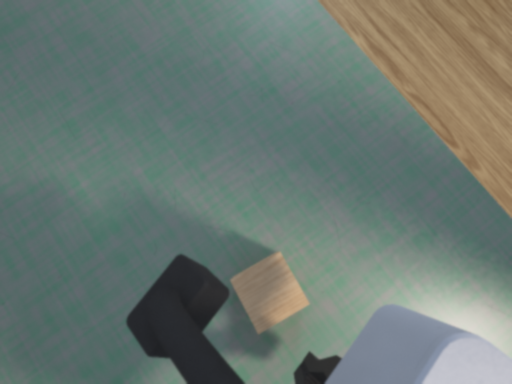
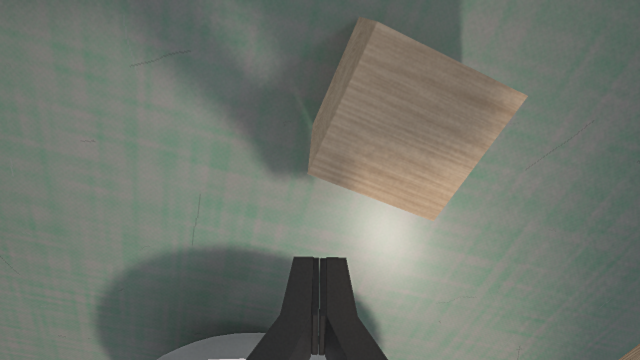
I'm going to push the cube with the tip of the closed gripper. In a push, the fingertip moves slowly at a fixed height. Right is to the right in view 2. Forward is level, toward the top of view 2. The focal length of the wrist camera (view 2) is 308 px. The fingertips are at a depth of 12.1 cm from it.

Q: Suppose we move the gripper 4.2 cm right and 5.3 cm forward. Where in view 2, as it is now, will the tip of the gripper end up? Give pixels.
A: [456, 153]

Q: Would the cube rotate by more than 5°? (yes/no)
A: yes

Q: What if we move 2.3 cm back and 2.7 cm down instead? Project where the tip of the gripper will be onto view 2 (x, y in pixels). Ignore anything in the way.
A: [320, 268]

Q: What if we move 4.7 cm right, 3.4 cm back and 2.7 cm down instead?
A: [410, 285]

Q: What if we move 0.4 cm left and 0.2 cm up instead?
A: [309, 280]
